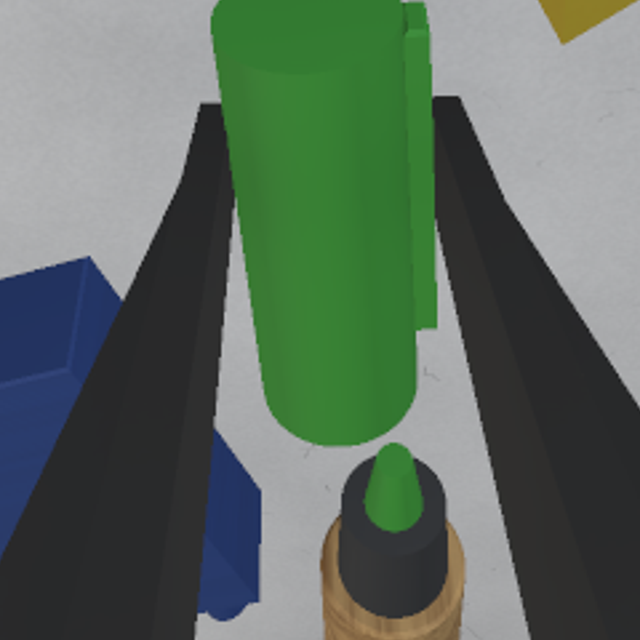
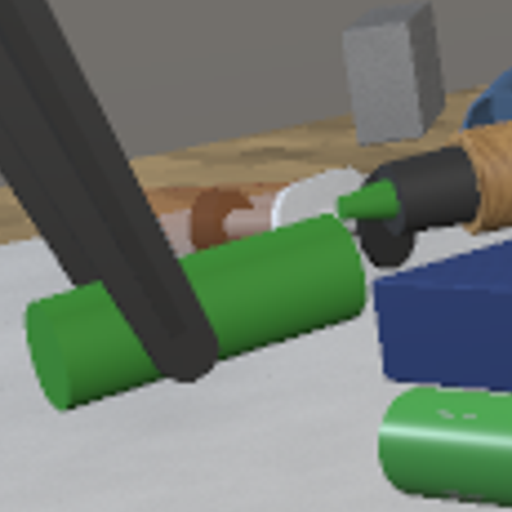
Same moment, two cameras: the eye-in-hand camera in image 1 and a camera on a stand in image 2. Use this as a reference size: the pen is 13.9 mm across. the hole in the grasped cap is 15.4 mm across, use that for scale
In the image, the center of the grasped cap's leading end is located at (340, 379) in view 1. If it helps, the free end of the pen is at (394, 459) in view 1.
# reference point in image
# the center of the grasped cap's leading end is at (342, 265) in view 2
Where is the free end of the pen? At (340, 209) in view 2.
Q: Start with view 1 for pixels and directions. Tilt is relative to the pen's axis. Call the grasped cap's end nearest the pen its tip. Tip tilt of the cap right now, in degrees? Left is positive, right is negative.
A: -2.5°

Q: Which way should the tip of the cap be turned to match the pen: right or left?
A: Left

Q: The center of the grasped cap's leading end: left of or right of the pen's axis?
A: Left
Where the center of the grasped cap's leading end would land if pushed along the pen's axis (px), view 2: (359, 261)

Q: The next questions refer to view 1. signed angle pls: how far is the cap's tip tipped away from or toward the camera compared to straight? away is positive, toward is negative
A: -4.3°

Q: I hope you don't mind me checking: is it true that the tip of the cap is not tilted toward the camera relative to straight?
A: No
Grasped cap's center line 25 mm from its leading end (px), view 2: (206, 307)
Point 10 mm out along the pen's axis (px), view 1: (395, 409)
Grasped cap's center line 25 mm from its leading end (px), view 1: (326, 227)

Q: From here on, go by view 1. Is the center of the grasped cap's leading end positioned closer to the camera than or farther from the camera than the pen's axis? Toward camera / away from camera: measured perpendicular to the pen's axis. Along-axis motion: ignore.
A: Farther

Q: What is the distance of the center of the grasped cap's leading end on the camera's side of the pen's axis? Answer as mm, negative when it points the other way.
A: -8
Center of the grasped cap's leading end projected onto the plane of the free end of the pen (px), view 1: (340, 395)
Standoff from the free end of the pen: 3 mm

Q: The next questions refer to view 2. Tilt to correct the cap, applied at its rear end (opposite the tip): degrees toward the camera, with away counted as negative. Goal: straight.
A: -1.5°

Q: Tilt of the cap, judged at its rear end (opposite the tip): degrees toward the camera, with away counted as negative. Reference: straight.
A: 1.5°
